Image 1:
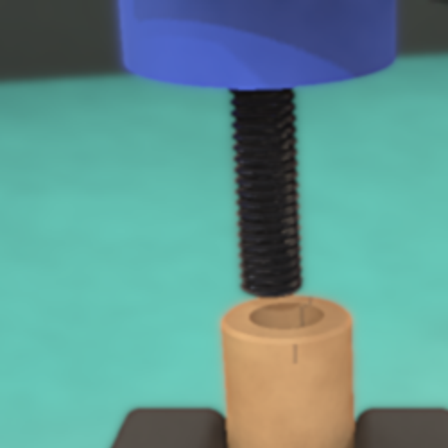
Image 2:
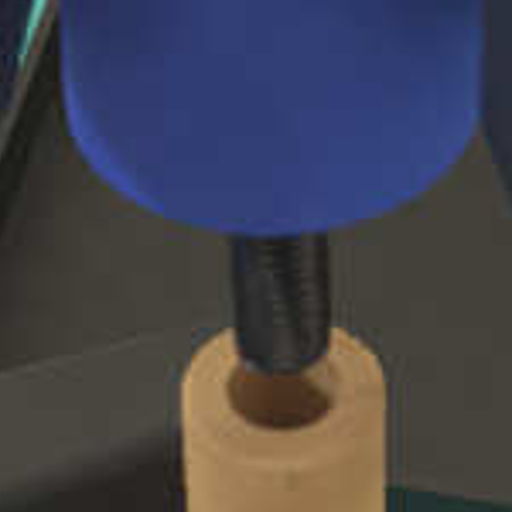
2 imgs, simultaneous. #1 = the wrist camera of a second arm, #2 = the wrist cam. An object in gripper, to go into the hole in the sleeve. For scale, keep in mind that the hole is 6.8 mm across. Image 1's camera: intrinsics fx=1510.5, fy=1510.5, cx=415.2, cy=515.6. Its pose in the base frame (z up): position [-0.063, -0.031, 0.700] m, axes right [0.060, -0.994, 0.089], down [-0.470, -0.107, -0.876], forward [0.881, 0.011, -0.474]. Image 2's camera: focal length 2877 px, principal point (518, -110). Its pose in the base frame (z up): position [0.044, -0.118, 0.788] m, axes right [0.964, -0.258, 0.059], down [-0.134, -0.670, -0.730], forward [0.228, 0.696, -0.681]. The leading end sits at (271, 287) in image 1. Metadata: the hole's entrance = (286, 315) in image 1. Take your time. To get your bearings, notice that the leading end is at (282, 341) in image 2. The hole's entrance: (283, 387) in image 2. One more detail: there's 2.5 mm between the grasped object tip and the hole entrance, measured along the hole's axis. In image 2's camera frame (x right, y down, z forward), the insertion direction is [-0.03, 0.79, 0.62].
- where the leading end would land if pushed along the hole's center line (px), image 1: (273, 314)
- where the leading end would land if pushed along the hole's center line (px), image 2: (283, 371)
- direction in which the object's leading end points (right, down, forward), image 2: [-0.03, 0.79, 0.62]
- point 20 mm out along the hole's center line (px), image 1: (276, 91)
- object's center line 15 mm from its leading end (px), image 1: (263, 120)

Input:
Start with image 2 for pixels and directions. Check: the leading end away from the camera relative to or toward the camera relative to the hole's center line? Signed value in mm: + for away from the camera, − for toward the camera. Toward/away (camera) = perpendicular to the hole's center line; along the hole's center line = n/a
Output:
1

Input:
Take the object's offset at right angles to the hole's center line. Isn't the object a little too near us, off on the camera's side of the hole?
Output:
No
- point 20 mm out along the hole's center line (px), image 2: (277, 138)
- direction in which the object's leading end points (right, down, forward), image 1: [0.00, 0.88, 0.47]
